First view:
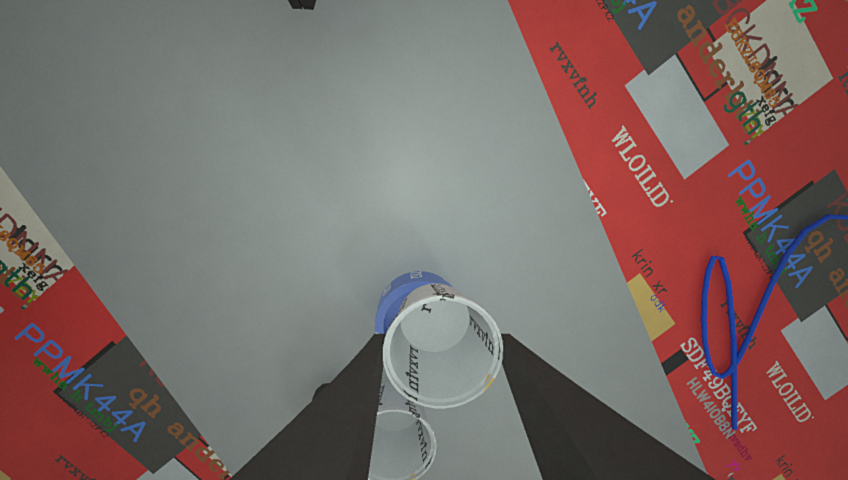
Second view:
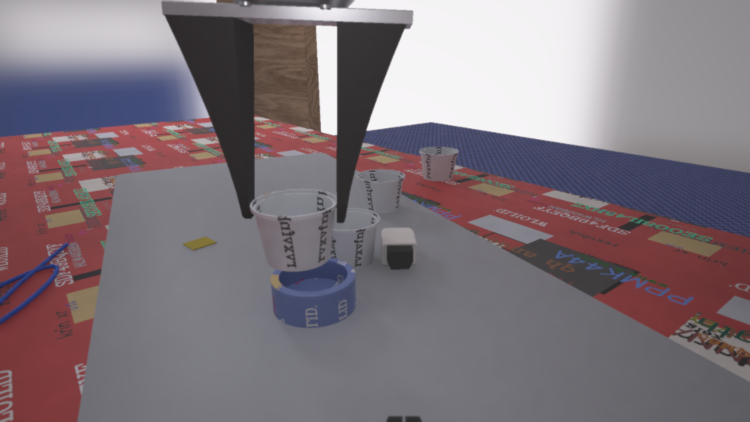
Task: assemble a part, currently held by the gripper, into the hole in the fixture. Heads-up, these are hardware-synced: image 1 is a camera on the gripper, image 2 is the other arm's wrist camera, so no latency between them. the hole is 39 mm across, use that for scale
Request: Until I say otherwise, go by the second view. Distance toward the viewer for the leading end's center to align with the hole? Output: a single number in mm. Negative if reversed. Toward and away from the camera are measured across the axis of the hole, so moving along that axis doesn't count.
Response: -10.0

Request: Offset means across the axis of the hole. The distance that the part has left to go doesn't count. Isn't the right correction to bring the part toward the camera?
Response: No
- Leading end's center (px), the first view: [434, 318]
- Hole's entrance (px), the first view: [421, 326]
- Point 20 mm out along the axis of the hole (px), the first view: [423, 345]
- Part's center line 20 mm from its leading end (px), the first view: [439, 339]
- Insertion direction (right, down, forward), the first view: [-0.05, -0.16, 0.99]
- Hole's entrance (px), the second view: [313, 274]
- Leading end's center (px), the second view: [298, 256]
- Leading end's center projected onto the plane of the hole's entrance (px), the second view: [300, 284]
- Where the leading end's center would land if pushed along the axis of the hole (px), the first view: [431, 305]

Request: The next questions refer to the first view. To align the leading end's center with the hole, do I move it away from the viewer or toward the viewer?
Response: Away

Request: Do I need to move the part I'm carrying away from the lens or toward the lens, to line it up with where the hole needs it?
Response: I need to move it away from the lens.
